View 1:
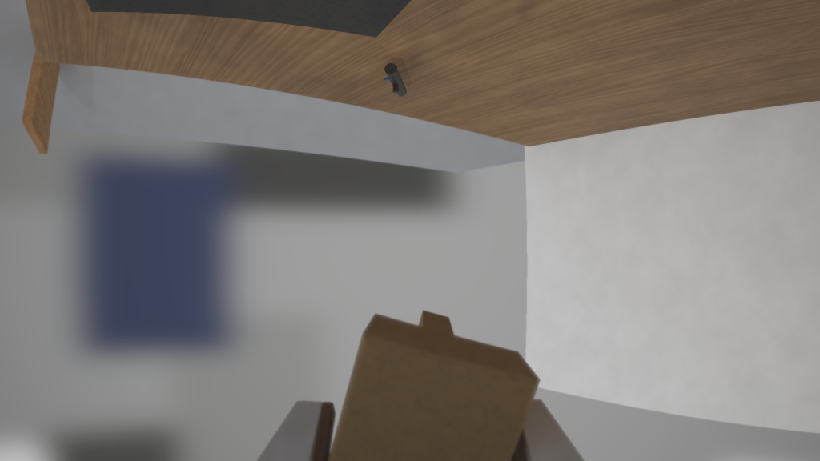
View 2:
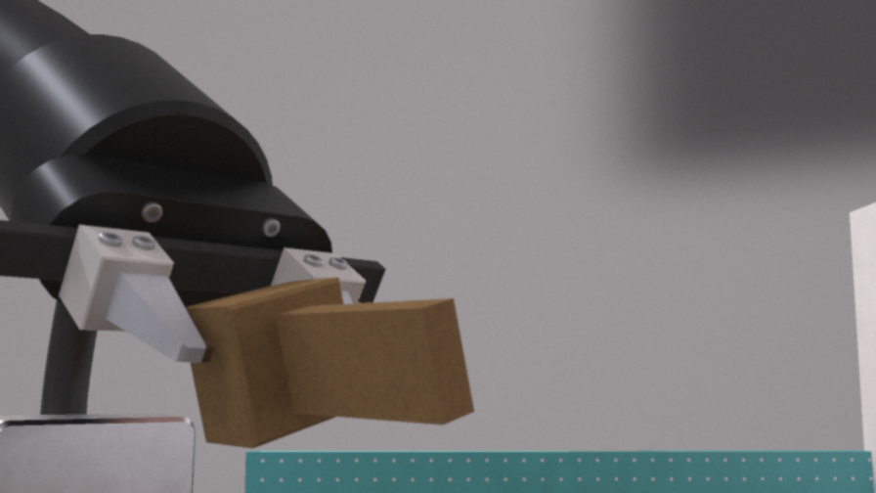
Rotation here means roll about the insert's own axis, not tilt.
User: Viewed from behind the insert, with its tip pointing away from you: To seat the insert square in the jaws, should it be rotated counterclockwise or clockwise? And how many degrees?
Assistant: 16° counterclockwise
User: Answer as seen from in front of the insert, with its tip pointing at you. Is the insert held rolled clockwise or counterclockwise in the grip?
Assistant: Counterclockwise
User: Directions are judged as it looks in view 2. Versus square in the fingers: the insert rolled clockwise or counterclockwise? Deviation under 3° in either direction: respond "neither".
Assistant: Counterclockwise
